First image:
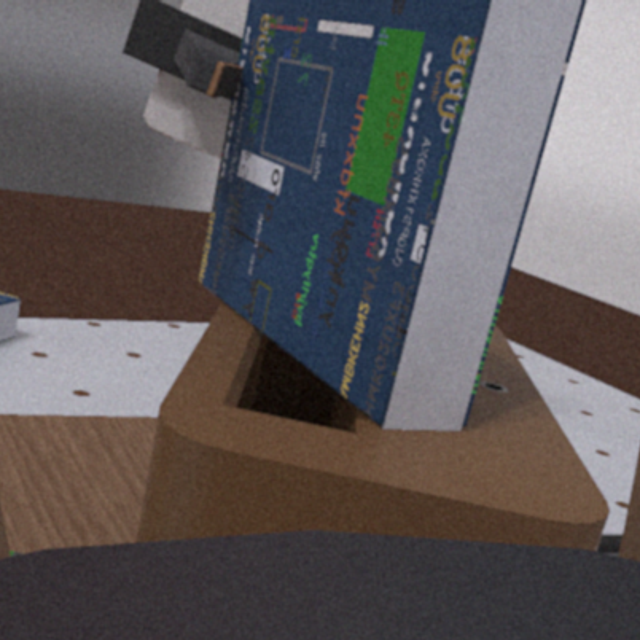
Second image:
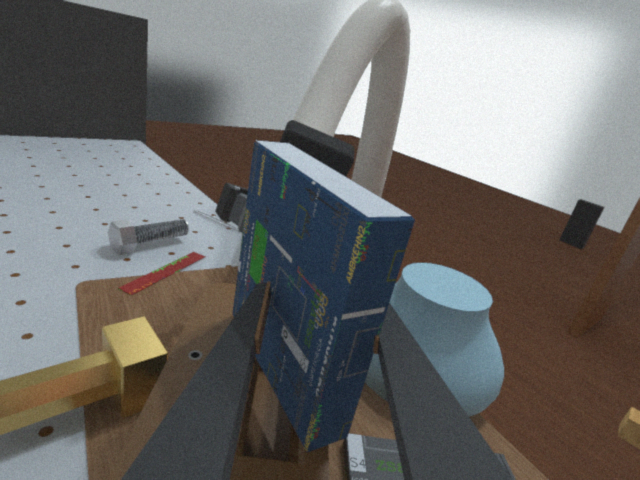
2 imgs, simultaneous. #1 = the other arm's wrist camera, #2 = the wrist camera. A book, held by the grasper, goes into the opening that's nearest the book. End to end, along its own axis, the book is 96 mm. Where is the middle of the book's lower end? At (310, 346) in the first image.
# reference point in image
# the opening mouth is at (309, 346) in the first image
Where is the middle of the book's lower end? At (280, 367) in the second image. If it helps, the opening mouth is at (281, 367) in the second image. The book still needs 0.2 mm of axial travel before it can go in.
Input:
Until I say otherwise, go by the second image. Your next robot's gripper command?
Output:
Roll the book 29° clockwise, as seen from its back end. Then guide it straight in.
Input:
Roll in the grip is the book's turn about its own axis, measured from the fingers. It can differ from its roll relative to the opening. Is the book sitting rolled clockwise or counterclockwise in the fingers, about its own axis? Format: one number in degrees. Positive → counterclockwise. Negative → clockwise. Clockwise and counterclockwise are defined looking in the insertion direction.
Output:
29
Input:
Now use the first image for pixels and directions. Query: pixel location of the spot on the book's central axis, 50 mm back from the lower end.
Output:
(364, 104)
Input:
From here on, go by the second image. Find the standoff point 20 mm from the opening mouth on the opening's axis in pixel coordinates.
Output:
(287, 333)
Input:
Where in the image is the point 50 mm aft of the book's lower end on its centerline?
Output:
(298, 276)
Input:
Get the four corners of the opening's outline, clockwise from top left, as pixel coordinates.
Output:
(269, 309), (305, 315), (299, 459), (242, 451)
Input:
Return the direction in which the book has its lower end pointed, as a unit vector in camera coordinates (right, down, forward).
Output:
[-0.19, 0.90, 0.39]
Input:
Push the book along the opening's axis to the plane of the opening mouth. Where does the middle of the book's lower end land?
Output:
(280, 367)
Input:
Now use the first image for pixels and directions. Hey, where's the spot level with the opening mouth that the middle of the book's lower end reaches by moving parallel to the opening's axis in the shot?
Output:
(310, 346)
